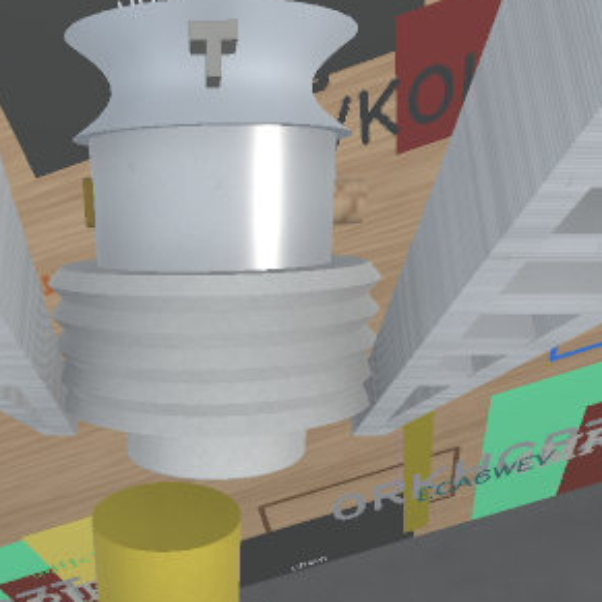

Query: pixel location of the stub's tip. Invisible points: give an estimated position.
(166, 513)
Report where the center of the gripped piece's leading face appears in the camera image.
(216, 449)
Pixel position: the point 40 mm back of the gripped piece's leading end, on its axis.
(211, 134)
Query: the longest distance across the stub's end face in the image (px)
149 px
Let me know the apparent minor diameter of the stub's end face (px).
70 px
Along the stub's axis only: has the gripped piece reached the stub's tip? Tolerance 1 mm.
No
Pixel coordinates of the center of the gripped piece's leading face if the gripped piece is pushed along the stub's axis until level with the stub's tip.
(215, 496)
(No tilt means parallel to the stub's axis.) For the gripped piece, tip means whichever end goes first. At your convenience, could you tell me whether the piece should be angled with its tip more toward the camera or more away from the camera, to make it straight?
Away
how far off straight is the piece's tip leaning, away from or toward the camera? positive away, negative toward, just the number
-4°
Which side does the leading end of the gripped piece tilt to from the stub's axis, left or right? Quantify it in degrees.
Right, 1°
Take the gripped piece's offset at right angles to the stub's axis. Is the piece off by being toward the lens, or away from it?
Away from the lens, 5.1 mm.
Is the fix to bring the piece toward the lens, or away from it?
Toward the lens, 5.1 mm.
